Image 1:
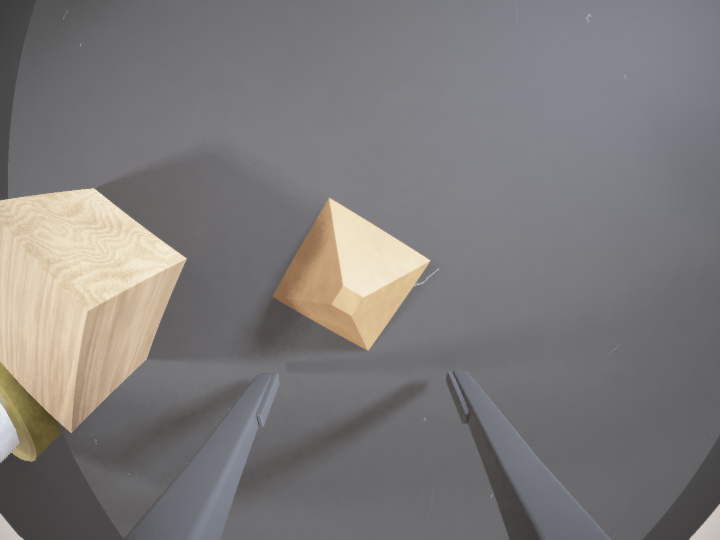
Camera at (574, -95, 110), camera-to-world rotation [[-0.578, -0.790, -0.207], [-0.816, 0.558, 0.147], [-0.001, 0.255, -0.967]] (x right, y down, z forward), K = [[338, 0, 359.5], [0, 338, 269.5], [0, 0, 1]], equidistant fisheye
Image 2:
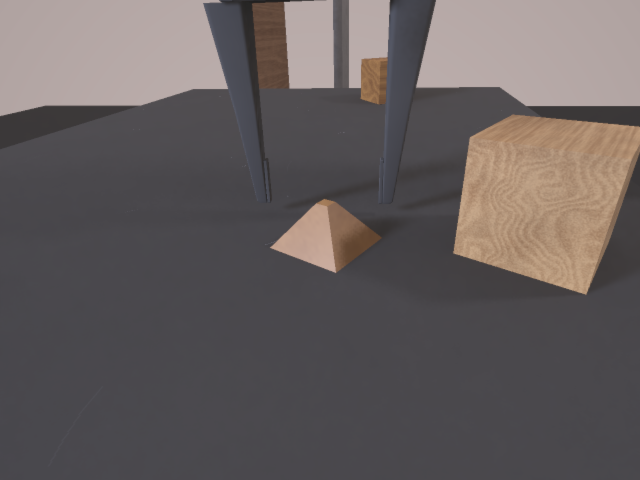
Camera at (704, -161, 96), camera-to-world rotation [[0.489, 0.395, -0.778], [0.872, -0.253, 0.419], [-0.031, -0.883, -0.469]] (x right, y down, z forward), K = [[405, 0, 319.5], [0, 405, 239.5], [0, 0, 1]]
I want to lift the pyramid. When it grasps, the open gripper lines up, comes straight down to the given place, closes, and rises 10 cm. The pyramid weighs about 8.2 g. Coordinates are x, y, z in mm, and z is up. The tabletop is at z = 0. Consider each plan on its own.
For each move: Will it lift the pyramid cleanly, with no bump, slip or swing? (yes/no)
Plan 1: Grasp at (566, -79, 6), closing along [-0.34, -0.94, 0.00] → no
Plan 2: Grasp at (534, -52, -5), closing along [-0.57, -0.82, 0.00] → no
